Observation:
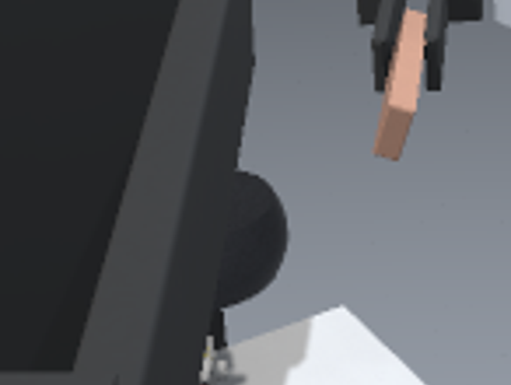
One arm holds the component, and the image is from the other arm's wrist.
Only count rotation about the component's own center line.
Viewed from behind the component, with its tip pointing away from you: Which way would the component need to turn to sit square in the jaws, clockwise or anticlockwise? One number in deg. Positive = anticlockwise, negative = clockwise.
-20
